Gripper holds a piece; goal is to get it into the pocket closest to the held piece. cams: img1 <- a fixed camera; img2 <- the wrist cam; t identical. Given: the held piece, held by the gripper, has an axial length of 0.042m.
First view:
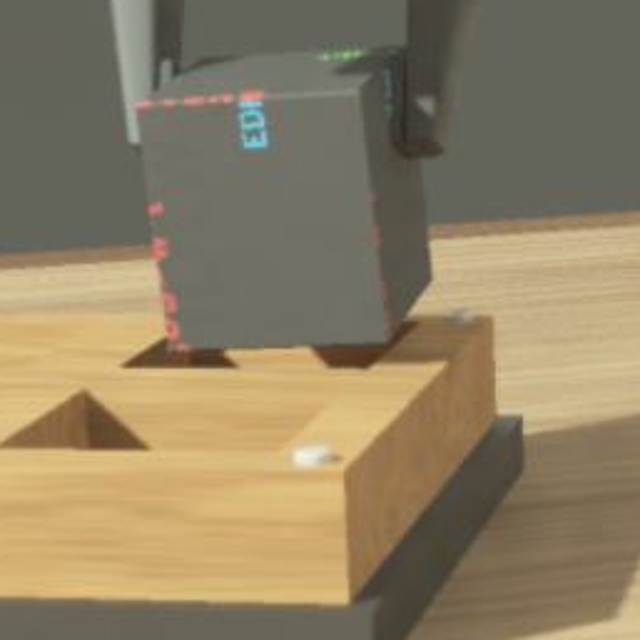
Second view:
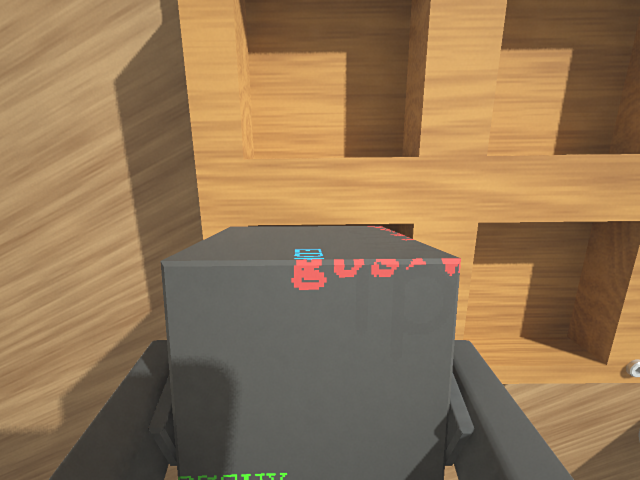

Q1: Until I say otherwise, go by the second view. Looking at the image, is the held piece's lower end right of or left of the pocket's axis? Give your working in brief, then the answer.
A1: Leading end at [306, 297], pocket at [330, 300]
Gap along the axis ≈ 5.3 mm
Pushed straight in, it lands at [306, 289]
Its miss has a component of 23.5 px left
Scale that way ≈ 3.6 px/mm
Offset = 23.5 / 3.6 = 6.5 mm
Answer: Left

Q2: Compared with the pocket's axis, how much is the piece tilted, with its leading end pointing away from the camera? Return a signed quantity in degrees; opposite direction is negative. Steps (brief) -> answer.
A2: If it were straight, the piece would be seen about 25° from end-on
It's seen about 18° from end-on
Its tail end leans 25 - 18 = 7° closer to the camera, so its leading end points farther from the camera
Answer: 7

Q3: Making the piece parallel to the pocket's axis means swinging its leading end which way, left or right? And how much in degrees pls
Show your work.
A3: Leading end at [306, 297]
30 mm back along its center line: [310, 353]
If it were straight, that would be at [302, 370]
The difference has a component of 8.4 px right
At about 5.85 px/mm, that's 8.4 / 5.85 = 1.4 mm
Its tail end leans asin(1.4 / 30) = 3° that way, so its leading end points left
Answer: Right, 3 deg

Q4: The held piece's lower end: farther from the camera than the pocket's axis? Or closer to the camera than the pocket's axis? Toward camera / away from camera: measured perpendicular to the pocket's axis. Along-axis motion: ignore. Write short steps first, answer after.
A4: The second view: leading end at [306, 297], pocket at [330, 300]
The first view: leading end at [305, 317], pocket at [274, 343]
Let g be the gap along the axis, d the offset away from the second view's camera, and s the offset to the right in the second view
s ≈ -6.5 mm
In the second view it looks -1.5 mm out along the axis: 0.43 g + 0.9 d + 0.08 s = -1.5
In the first view it looks 4.3 mm out along the axis: 0.98 g + 0.18 d + 0.04 s = 4.3
Solving: g = 5.3 mm, d = -3.6 mm
Answer: Closer
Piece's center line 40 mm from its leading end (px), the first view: [277, 87]
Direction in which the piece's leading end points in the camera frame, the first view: [0.10, 0.94, 0.32]
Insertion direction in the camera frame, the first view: [0.03, 0.97, 0.23]
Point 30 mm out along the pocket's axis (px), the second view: [338, 368]
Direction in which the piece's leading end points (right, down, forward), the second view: [-0.04, -0.17, 0.99]
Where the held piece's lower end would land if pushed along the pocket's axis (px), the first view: [306, 347]

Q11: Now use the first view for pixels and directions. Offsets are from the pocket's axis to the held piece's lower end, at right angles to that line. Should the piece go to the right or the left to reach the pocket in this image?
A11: The left

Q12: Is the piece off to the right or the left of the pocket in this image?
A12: The right
